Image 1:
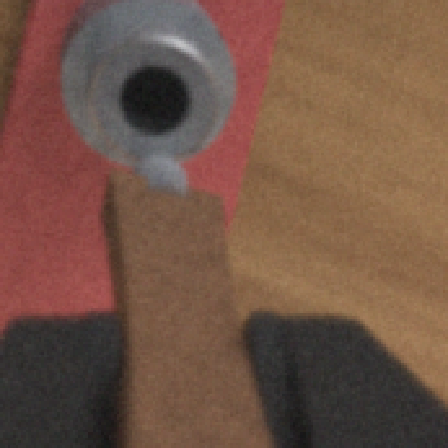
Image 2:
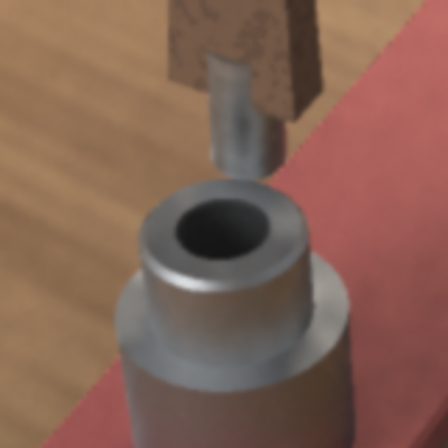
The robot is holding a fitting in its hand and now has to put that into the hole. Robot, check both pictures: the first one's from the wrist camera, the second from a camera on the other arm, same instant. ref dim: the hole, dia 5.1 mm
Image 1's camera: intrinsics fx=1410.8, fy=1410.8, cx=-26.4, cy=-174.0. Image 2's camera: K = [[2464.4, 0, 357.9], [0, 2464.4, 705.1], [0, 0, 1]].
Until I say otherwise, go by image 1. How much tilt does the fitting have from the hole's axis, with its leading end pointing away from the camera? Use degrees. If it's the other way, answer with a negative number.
0.8
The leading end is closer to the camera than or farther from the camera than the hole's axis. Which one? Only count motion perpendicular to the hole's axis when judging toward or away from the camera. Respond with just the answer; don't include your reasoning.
Farther
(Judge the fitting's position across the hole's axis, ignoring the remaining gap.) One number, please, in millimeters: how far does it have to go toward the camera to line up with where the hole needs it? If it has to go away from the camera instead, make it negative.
+6.0 mm
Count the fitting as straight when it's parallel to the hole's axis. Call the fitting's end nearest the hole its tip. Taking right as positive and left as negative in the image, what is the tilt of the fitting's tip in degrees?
2.4°
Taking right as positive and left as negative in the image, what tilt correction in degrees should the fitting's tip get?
-2.4°
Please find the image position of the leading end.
(158, 183)
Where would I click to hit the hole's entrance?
(154, 100)
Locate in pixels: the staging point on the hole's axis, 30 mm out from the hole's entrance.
(198, 229)
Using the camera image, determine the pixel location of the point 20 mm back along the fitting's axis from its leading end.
(170, 277)
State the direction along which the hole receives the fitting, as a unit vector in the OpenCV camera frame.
[0.05, -0.04, 1.00]
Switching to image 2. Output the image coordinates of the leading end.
(249, 157)
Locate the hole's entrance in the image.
(222, 229)
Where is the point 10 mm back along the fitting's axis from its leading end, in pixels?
(242, 13)
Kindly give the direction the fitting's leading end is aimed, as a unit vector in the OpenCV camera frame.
[0.00, 0.62, 0.78]
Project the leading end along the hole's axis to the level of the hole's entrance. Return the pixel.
(249, 160)
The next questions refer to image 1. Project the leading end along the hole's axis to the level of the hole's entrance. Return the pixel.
(158, 182)
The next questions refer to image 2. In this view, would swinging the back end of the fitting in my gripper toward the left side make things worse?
No
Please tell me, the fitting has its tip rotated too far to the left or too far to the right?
Too far to the left.
